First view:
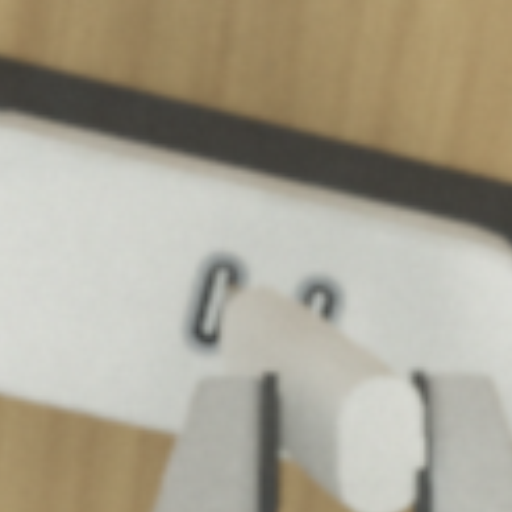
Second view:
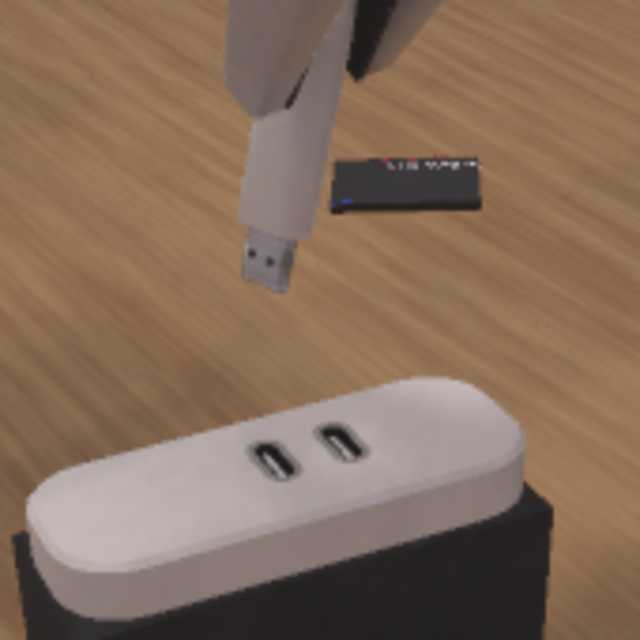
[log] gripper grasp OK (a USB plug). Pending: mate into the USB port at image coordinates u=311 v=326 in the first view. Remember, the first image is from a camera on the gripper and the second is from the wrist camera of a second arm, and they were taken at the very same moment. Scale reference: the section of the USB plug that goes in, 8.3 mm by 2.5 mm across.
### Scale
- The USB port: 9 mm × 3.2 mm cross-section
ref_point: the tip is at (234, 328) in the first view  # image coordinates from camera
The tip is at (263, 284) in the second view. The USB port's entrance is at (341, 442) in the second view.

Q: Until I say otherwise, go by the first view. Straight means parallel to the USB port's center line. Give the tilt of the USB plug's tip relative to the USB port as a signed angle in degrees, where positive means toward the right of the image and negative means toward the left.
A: -18°
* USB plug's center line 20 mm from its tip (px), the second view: (294, 121)
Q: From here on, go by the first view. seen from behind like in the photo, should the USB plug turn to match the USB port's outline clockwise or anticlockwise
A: clockwise
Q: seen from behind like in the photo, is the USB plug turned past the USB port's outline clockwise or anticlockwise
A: anticlockwise
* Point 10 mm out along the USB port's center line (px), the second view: (340, 375)
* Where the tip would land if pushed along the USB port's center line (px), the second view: (269, 441)
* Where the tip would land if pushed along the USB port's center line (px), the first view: (241, 262)
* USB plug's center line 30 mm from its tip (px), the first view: (350, 422)
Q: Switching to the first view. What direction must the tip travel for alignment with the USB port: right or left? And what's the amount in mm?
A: Right, 7 mm
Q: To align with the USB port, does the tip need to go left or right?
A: Right
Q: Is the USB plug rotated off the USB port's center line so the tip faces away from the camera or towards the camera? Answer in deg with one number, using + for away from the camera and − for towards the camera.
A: 3
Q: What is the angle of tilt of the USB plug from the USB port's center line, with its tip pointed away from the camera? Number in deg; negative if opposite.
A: 3
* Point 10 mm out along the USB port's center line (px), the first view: (312, 357)
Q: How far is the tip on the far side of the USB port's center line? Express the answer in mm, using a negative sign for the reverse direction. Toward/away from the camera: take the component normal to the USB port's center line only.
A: -7
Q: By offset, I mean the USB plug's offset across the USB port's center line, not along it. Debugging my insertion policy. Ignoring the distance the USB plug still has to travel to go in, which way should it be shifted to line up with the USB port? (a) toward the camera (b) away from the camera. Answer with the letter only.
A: b
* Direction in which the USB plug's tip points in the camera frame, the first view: [-0.36, -0.14, 0.92]
